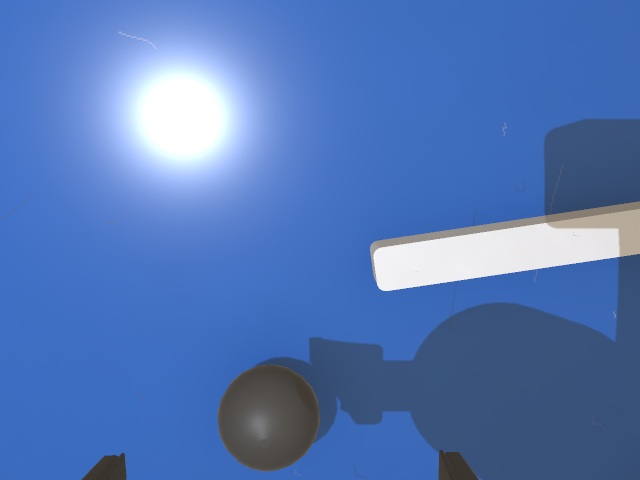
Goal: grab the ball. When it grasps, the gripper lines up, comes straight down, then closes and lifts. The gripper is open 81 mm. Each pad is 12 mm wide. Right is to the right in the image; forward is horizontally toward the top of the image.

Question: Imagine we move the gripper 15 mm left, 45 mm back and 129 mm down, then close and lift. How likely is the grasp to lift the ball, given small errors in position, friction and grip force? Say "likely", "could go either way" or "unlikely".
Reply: likely

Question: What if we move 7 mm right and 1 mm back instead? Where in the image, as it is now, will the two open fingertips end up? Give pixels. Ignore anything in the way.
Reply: (154, 476) and (466, 473)

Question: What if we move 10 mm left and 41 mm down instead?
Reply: (138, 400) and (382, 398)

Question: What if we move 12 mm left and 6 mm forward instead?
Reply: (77, 451) and (392, 448)

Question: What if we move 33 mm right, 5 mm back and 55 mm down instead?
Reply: (270, 395) and (496, 392)
